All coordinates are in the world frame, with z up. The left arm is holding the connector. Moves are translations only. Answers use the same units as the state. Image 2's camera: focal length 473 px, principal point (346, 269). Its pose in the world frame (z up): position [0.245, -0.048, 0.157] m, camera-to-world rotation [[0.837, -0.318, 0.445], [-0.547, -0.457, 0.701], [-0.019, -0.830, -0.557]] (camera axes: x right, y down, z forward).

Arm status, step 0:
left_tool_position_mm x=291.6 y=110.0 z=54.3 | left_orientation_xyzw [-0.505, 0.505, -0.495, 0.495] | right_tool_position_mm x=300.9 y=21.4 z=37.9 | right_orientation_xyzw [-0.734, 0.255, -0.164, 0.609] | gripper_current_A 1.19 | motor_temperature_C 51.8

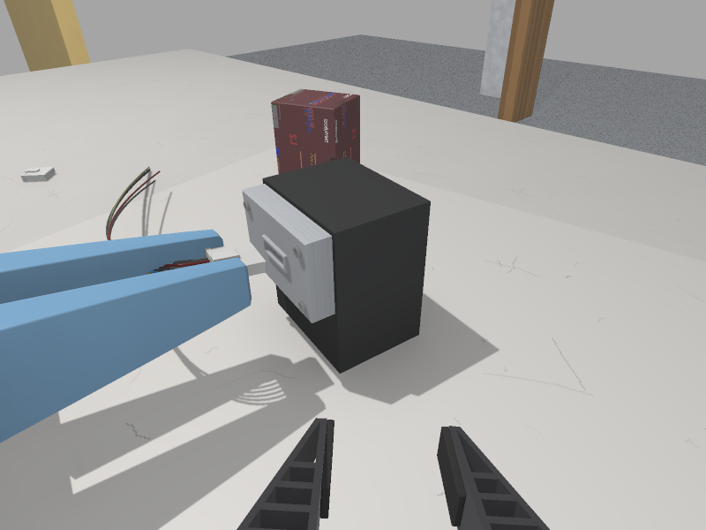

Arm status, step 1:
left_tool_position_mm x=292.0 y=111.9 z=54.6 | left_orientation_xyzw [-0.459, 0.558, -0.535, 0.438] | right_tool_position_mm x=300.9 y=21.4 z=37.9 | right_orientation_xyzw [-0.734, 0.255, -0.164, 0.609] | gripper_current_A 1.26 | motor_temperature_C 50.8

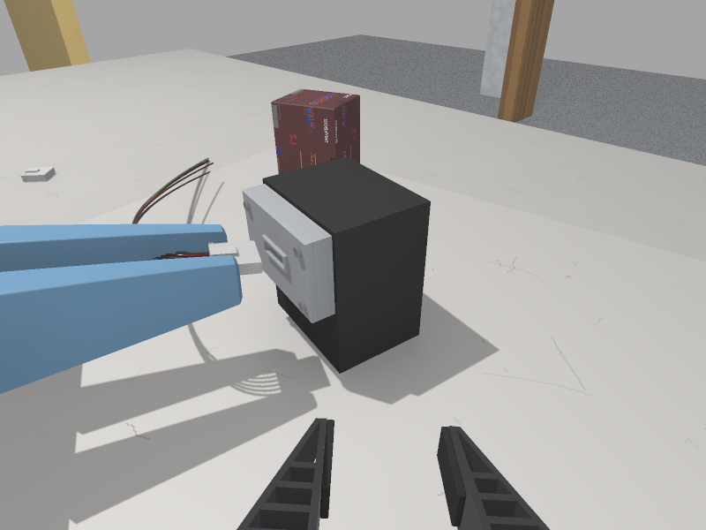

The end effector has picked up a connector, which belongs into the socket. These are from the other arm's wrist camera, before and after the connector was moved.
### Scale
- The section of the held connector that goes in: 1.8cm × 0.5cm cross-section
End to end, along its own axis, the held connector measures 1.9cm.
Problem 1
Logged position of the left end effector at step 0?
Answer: x=291.6 y=110.0 z=54.3
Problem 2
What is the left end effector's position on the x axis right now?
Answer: 292.0
